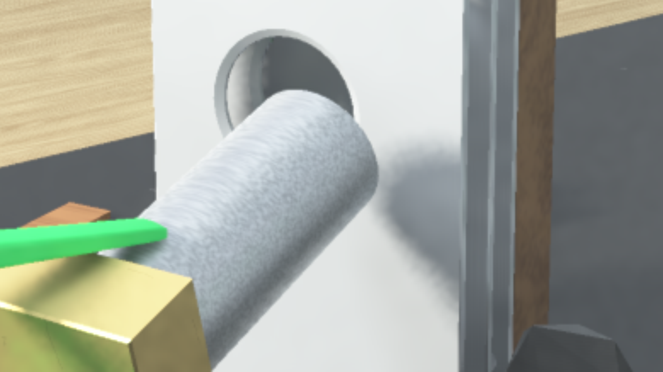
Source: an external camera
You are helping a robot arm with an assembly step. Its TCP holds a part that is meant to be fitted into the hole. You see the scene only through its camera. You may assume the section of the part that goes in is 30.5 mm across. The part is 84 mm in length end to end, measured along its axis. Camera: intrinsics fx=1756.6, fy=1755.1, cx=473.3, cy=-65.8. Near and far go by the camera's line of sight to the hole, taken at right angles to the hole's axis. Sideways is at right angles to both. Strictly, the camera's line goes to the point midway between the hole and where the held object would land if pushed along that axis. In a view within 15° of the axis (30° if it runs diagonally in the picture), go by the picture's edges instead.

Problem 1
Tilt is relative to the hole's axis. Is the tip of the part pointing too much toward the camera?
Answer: Yes

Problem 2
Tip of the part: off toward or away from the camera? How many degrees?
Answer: Toward, 12°

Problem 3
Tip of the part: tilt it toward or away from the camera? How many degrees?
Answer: Away, 12°

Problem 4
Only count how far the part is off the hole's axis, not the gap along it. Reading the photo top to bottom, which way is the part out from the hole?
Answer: Toward the bottom

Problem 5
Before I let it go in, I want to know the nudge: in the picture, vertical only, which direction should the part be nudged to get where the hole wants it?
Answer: Up

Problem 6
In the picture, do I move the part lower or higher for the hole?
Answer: Move it higher in the picture.

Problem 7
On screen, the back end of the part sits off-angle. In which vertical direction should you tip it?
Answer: Up

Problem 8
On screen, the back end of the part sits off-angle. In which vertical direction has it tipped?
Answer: Down

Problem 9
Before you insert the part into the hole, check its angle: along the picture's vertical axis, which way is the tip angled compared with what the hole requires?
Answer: Up

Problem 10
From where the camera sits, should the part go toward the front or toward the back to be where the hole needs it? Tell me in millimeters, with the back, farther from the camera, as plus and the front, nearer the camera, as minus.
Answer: +14.5 mm

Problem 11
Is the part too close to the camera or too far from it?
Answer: Too close
